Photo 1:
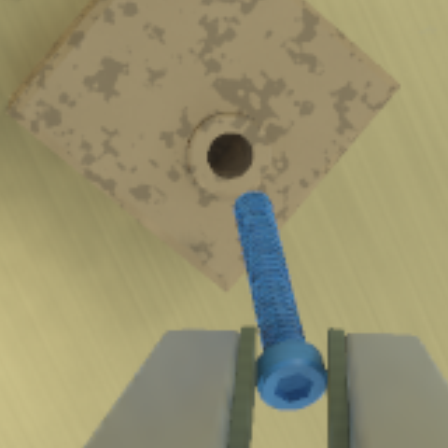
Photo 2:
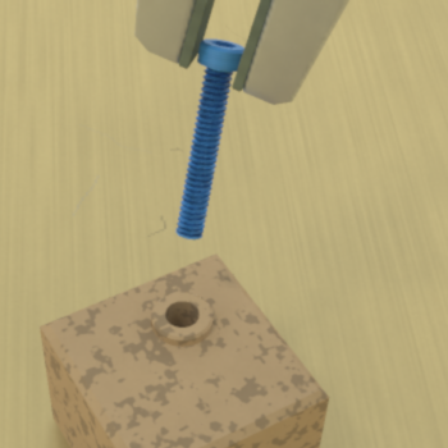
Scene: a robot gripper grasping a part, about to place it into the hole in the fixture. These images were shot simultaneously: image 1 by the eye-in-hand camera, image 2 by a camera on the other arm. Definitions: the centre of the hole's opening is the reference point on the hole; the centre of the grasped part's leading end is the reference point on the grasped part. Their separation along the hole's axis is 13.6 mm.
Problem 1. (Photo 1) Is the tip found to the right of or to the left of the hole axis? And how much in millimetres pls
0 mm
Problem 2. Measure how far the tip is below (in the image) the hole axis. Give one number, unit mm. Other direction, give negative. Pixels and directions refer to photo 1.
4
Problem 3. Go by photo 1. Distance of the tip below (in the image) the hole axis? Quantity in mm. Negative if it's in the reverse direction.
4
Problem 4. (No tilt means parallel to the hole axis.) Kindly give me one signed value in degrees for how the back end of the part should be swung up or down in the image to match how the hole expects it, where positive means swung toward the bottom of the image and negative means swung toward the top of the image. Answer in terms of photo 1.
-27°
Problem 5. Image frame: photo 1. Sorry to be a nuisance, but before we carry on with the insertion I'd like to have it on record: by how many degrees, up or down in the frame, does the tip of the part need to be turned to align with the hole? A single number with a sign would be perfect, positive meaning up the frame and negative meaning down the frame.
-27°
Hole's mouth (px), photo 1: (230, 155)
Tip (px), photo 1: (252, 205)
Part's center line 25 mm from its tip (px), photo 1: (290, 372)
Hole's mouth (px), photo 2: (182, 314)
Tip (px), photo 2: (189, 234)
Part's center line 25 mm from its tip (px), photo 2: (221, 59)
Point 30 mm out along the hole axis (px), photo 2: (184, 165)
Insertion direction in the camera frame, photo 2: [-0.04, 0.61, 0.79]
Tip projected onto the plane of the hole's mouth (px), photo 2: (187, 296)
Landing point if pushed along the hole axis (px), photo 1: (233, 187)
